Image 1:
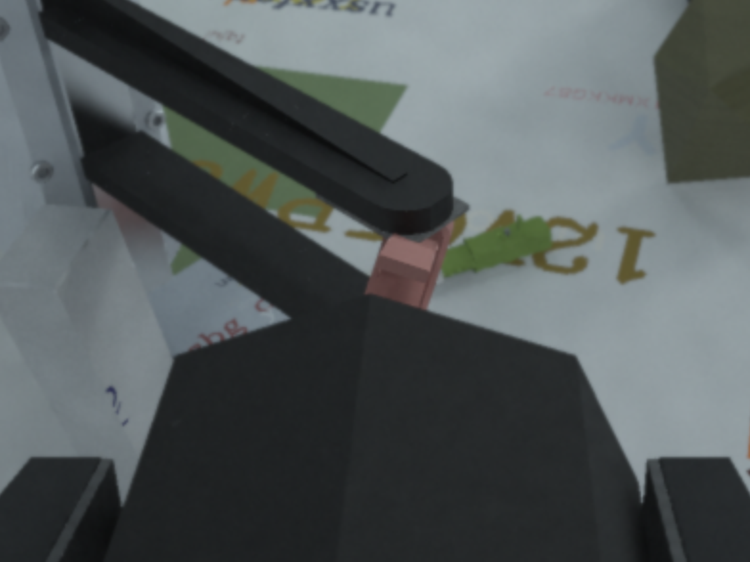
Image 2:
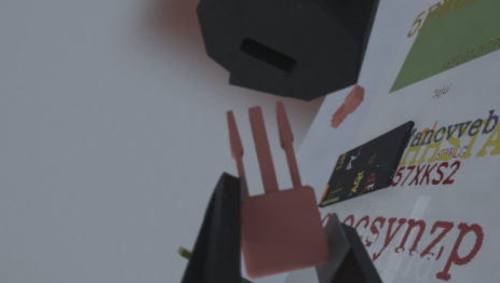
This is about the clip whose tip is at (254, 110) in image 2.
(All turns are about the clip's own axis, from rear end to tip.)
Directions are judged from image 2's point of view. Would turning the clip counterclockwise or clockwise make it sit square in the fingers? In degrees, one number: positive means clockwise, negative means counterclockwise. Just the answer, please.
+18.0
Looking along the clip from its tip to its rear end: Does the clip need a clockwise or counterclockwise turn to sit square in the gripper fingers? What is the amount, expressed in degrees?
18.0° counterclockwise
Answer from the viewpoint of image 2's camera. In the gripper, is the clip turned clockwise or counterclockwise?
counterclockwise
